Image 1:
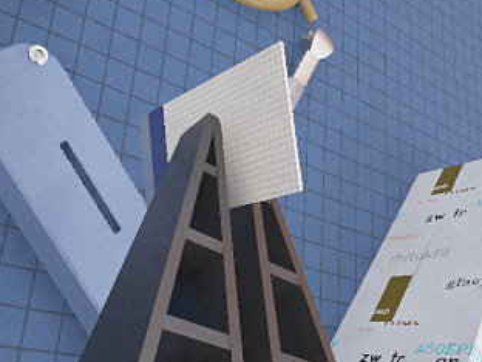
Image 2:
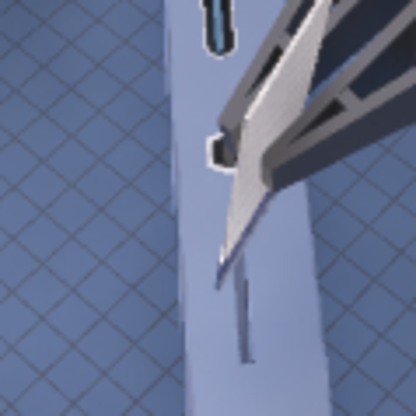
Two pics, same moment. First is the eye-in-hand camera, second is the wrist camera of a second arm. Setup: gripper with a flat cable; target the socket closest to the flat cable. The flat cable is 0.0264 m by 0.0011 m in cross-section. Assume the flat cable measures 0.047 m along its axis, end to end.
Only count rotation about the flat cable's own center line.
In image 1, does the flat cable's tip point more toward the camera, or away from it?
away

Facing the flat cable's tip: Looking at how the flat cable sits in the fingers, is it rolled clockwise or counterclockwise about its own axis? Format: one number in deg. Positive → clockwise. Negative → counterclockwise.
21

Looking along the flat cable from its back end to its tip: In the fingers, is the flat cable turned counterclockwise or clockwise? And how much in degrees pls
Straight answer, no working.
counterclockwise, 21°

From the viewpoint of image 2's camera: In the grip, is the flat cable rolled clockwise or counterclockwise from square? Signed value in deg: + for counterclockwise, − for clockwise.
21

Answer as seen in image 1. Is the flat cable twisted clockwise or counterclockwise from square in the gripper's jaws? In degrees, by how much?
counterclockwise, 21°
